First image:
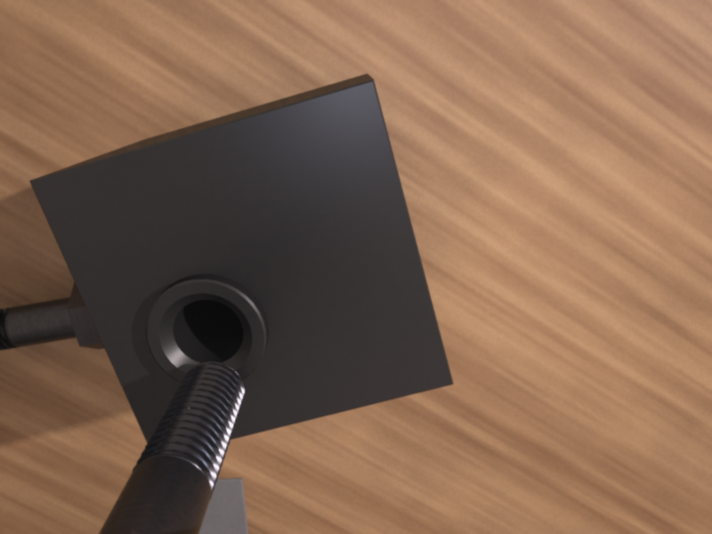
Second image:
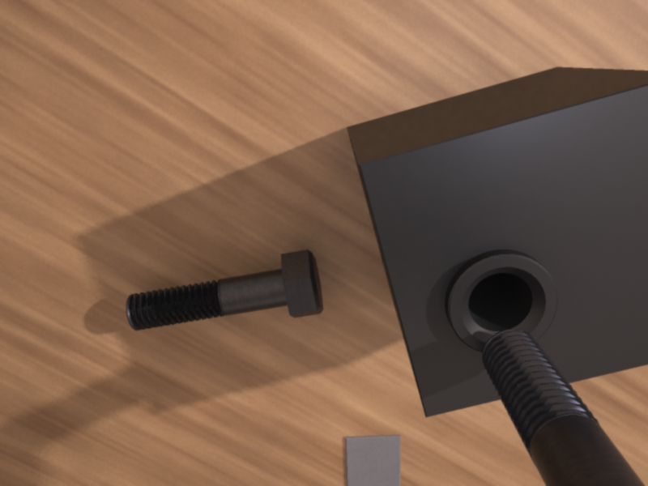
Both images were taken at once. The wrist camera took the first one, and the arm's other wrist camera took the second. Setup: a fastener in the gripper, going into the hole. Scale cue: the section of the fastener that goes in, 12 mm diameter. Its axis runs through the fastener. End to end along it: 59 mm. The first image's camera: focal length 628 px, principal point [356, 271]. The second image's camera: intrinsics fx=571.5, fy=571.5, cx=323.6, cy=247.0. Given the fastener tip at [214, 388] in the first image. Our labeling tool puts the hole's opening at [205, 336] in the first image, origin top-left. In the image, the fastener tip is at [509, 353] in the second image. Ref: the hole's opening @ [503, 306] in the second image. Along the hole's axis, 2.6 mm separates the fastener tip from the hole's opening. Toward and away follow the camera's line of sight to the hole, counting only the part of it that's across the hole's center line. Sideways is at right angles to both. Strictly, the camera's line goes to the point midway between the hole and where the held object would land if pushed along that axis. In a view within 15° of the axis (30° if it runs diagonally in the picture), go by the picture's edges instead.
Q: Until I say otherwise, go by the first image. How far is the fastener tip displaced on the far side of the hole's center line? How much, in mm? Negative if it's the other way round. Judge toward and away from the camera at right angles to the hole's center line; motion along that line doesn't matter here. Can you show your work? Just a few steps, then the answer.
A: The first image: tip at [214, 388], hole at [205, 336]
The second image: tip at [509, 353], hole at [503, 306]
Let g be the gap along the axis, d the offset away from the first image's camera, and s the offset to the right in the first image
s ≈ 5.5 mm
In the first image it looks 7.6 mm out along the axis: 0.46 g + 0.89 d - 0.04 s = 7.6
In the second image it looks -4.4 mm across the axis (right is positive): -0.9 d + 0.43 s = -4.4
Solving: g = 2.5 mm, d = 7.5 mm
Answer: 7.5
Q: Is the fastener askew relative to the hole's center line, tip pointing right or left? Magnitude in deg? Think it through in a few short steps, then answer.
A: Tip at [214, 388]
30 mm back along its center line: [168, 493]
If it were straight, that would be at [168, 493]
The difference has a component of 0.0 px left
At about 7.19 px/mm, that's 0.0 / 7.19 = 0.0 mm
Its rear end leans asin(0.0 / 30) = 0° that way
Answer: 0°
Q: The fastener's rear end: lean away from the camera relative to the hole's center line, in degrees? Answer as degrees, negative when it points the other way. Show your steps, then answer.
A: If it were straight, the fastener would be seen about 31° from end-on
It's seen about 31° from end-on
Its rear end leans 31 - 31 = 0°
Answer: 0
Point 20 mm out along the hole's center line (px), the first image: [176, 390]
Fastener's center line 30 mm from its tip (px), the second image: [569, 449]
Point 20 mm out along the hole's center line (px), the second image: [538, 355]
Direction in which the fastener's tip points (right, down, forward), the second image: [0.00, -0.32, 0.95]
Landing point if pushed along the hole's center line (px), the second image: [505, 347]
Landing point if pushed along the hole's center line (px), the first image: [217, 381]
